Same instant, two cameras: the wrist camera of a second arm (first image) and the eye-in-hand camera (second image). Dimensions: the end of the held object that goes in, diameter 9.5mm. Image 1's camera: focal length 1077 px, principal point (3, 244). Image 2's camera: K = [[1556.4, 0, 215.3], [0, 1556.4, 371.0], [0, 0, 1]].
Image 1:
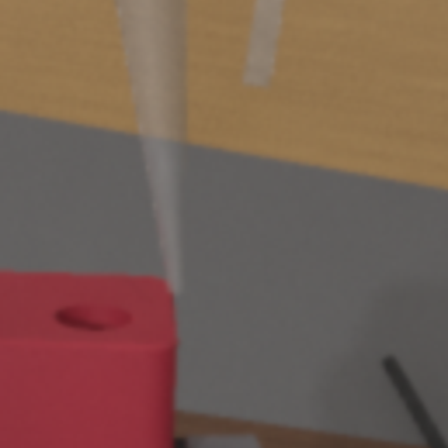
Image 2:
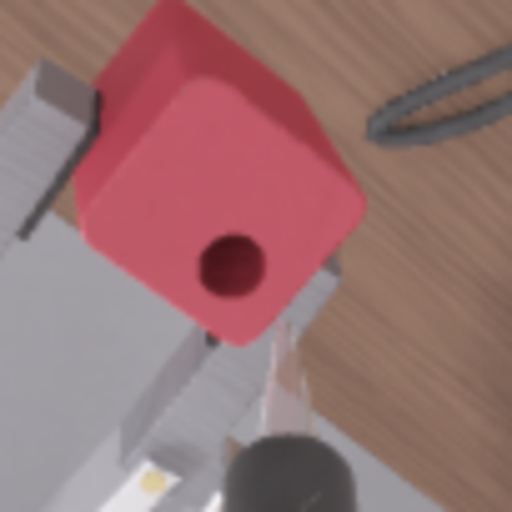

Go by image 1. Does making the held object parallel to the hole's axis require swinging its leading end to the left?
Yes
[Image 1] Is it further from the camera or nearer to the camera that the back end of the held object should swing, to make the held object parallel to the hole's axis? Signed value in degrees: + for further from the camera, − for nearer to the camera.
6
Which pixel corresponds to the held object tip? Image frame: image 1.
(176, 291)
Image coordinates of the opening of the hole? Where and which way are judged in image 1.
(93, 317)
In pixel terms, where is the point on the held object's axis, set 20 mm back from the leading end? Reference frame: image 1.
(163, 136)
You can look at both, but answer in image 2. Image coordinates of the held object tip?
(285, 325)
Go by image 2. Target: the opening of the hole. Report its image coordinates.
(232, 267)
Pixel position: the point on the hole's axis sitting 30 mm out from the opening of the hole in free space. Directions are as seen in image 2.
(264, 355)
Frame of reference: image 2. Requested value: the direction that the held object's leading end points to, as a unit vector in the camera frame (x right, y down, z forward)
[0.03, -0.43, 0.90]
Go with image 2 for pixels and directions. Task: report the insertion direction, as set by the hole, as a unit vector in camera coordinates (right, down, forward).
[-0.12, -0.43, 0.89]
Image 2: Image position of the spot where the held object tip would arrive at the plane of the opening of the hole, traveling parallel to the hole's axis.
(280, 313)
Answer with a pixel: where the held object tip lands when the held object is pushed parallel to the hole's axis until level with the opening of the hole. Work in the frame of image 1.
(175, 323)
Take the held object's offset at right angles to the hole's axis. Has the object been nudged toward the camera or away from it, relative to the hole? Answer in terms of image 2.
Away from it
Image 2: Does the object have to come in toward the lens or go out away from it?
in
